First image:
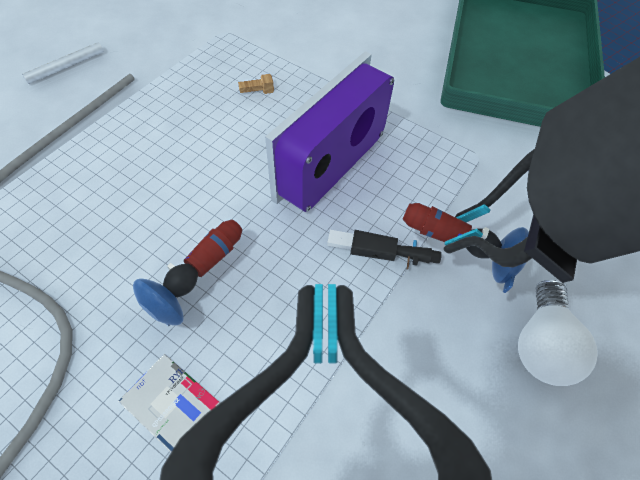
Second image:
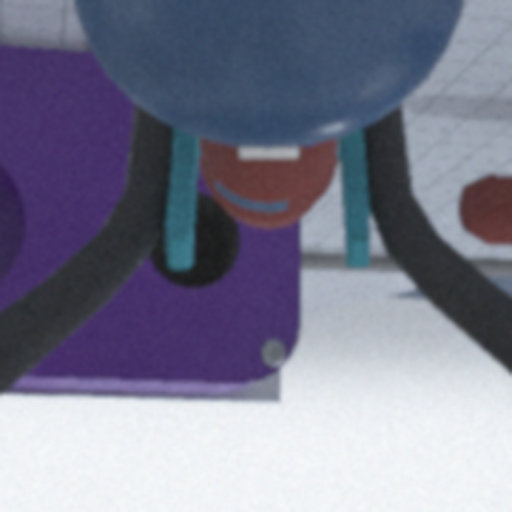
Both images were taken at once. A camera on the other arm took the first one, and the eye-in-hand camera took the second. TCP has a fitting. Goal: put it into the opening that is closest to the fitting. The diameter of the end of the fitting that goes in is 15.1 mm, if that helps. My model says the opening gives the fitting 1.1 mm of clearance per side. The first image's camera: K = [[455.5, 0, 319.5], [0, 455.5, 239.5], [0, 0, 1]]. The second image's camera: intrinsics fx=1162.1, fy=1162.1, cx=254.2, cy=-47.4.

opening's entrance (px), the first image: [322, 166]
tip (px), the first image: [405, 211]
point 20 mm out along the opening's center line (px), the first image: [347, 181]
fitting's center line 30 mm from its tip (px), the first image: [453, 231]
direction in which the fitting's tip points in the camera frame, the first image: [-0.91, -0.40, 0.14]
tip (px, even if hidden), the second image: [268, 183]
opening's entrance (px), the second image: [193, 239]
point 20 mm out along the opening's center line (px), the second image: [213, 216]
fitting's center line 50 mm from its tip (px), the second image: [268, 27]
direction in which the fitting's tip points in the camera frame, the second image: [0.01, 0.48, 0.88]
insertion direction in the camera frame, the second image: [-0.22, 0.41, 0.89]
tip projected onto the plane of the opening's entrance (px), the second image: [192, 262]
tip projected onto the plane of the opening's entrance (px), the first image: [323, 161]

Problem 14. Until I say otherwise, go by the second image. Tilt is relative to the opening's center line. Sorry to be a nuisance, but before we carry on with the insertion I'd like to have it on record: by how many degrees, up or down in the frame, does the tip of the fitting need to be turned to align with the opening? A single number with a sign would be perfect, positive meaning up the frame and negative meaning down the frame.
+4.1°

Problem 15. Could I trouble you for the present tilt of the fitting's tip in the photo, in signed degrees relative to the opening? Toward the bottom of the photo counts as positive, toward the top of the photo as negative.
+4.1°

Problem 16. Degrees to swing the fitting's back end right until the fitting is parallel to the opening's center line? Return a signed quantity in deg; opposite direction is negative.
+13.1

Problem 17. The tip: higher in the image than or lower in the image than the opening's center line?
lower

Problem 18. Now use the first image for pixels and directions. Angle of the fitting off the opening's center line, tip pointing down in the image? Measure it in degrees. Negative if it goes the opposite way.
+8.3

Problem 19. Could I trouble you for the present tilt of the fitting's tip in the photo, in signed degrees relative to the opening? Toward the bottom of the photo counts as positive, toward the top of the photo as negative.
+8.3°
